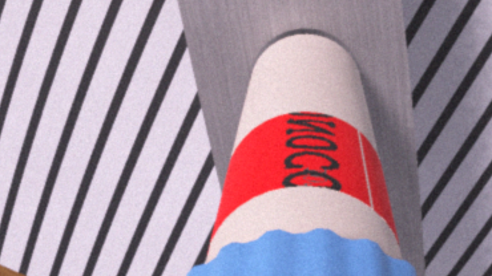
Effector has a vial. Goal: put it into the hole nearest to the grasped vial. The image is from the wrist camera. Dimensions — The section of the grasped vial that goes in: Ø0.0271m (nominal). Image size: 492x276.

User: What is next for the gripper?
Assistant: It's lined up and straight, so guide it straight in.
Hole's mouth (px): [305, 82]
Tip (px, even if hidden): [305, 86]
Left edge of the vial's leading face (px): [256, 86]
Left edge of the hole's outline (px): [250, 82]
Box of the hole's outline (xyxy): [250, 28, 361, 133]
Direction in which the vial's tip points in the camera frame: [0.01, -0.54, 0.84]
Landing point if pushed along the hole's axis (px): [305, 82]
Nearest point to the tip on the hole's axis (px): [305, 85]
